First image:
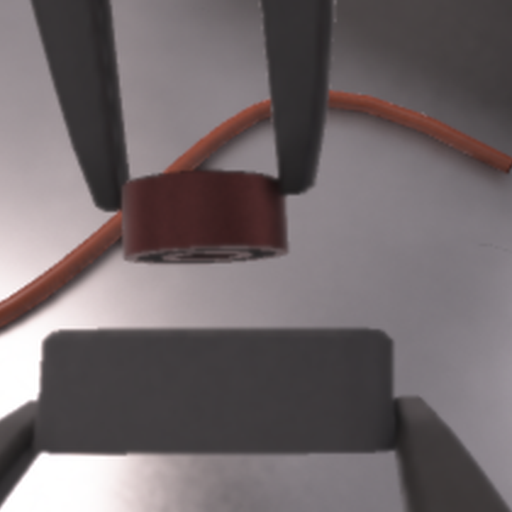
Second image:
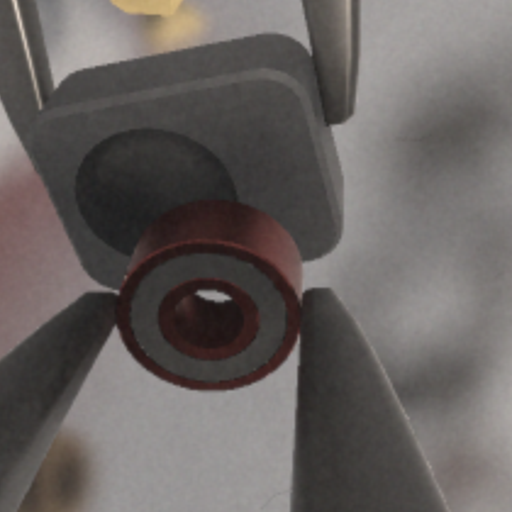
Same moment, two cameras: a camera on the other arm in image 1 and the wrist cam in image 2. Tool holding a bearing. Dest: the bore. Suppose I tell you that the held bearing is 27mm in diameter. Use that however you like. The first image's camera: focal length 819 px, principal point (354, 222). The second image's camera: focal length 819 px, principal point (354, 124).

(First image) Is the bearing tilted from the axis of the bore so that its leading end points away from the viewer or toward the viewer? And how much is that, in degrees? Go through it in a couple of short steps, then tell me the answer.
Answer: Leading end at (207, 256)
10 mm back along its center line: (205, 197)
If it were straight, that would be at (209, 197)
The difference has a component of 1.1 px toward the viewer
At about 1.46 px/mm, that's 1.1 / 1.46 = 0.8 mm
Its tail end leans asin(0.8 / 10) = 5° that way, so its leading end points away from the viewer
So: away, 5°

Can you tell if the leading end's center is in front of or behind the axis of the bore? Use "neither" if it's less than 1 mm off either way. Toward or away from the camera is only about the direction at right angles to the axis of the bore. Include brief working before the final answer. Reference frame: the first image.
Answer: The first image: leading end at (207, 256), bore at (268, 338)
The second image: leading end at (218, 274), bore at (156, 199)
Let g be the gap along the axis, d the offset away from the first image's camera, and s the offset to the right in the first image
s ≈ -9.9 mm
In the first image it looks 13.5 mm out along the axis: 1.0 g - 0.08 d = 13.5
In the second image it looks 13.1 mm across the axis (right is positive): 0.67 d - 0.74 s = 13.1
Solving: g = 14.2 mm, d = 8.6 mm
So: behind

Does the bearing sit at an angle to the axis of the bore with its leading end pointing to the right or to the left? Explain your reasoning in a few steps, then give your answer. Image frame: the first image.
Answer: Leading end at (207, 256)
10 mm back along its center line: (205, 197)
If it were straight, that would be at (209, 197)
The difference has a component of 3.8 px to the left
At about 6.05 px/mm, that's 3.8 / 6.05 = 0.6 mm
Its tail end leans asin(0.6 / 10) = 3° that way, so its leading end points to the right
So: right
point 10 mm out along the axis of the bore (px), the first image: (269, 274)
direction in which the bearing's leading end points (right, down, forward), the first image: [0.06, 0.99, -0.14]
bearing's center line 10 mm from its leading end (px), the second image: (210, 312)
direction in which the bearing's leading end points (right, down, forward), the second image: [-0.04, -0.40, 0.92]
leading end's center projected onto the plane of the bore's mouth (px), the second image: (229, 222)
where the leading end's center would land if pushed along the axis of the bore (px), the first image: (204, 342)

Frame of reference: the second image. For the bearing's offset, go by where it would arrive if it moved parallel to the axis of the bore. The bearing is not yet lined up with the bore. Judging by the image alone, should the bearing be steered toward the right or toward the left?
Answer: Toward the left

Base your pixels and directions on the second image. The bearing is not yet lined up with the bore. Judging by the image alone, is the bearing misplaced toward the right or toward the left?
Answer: Toward the right

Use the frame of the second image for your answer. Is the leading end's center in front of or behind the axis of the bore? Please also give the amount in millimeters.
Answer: behind, 0.6 mm

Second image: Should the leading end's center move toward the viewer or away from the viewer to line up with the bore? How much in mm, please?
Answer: toward, 0.6 mm
